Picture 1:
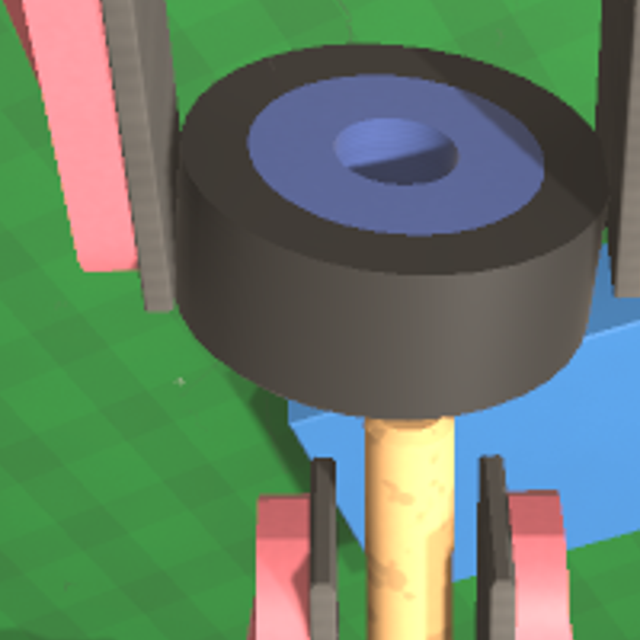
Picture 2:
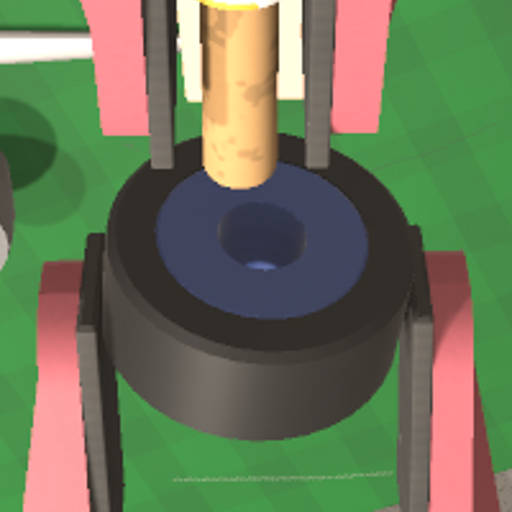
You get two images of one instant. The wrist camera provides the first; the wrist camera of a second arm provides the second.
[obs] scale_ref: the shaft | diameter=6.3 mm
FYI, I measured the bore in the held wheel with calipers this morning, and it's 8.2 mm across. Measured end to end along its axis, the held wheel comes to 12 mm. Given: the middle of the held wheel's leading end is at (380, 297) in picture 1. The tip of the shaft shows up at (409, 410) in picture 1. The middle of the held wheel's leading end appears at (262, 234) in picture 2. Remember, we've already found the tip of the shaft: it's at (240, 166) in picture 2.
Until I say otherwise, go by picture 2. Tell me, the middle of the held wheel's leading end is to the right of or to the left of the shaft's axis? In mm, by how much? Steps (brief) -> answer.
Leading end at (262, 234), shaft at (240, 166)
Gap along the axis ≈ 9.4 mm
Pushed straight on, it lands at (263, 166)
Its miss has a component of 22.9 px right
Scale that way ≈ 11.56 px/mm
Offset = 22.9 / 11.56 = 2.0 mm
Answer: 2.0 mm right

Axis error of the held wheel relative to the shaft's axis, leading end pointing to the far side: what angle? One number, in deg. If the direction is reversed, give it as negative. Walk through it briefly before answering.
Leading end at (262, 234)
10 mm back along its center line: (251, 306)
If it were straight, that would be at (262, 301)
The difference has a component of 4.7 px to the near side
At about 8.63 px/mm, that's 4.7 / 8.63 = 0.5 mm
Its tail end leans asin(0.5 / 10) = 3° that way, so its leading end points to the far side
Answer: 3
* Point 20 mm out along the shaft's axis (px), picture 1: (409, 159)
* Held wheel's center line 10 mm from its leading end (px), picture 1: (394, 173)
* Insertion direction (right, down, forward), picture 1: [0.01, 0.87, 0.50]
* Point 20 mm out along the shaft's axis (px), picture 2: (241, 305)
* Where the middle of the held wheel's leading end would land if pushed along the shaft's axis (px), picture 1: (381, 412)

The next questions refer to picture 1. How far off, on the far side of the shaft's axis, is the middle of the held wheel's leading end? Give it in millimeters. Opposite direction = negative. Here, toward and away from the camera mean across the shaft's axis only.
-0.1
